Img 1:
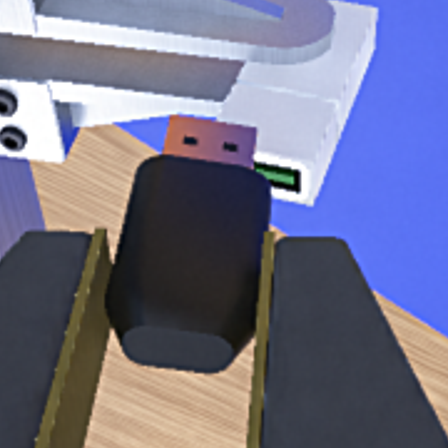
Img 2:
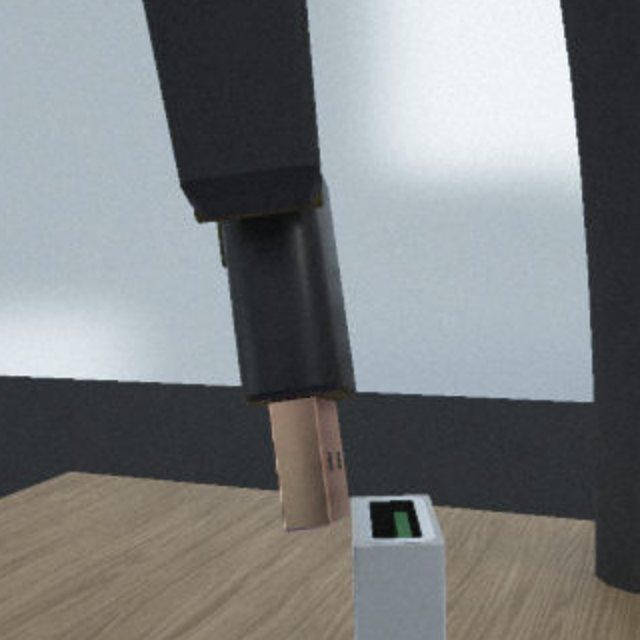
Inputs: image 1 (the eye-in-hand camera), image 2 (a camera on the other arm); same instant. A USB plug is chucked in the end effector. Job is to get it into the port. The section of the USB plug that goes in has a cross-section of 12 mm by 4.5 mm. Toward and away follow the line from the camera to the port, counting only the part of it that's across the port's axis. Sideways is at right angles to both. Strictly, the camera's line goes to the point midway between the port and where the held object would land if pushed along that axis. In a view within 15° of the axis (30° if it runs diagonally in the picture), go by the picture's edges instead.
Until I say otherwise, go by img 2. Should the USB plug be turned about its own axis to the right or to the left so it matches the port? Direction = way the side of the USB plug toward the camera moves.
Right
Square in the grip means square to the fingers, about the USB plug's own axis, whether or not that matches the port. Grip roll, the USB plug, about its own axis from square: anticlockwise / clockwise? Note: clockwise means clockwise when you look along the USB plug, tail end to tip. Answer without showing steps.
Clockwise
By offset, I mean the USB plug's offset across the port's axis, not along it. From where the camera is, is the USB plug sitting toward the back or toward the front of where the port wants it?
front
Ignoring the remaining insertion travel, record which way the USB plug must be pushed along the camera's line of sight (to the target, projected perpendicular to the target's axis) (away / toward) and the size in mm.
Away, 6 mm
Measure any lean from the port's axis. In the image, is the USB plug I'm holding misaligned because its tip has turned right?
Yes
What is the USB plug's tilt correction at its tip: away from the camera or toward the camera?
The tip needs 14° away from the camera.
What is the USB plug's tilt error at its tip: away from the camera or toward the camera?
The tip is off by 14° toward the camera.
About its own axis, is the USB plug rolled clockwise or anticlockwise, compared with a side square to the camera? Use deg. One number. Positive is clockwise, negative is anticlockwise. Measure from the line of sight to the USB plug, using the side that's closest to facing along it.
11
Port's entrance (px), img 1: (259, 173)
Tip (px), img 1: (212, 132)
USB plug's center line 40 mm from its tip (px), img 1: (178, 347)
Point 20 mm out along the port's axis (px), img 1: (213, 275)
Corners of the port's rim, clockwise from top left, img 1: (217, 151), (301, 169), (301, 194), (219, 176)
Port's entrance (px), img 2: (394, 518)
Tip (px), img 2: (320, 523)
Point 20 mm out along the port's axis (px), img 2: (390, 327)
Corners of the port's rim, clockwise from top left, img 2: (368, 501), (413, 500), (423, 538), (372, 539)
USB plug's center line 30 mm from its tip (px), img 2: (280, 224)
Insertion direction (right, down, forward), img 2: [0.03, 0.99, 0.12]
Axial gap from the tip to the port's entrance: 2 mm
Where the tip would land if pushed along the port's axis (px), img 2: (320, 540)
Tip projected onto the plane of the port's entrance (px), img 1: (216, 124)
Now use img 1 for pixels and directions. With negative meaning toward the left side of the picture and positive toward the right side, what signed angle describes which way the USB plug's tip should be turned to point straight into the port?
+11°
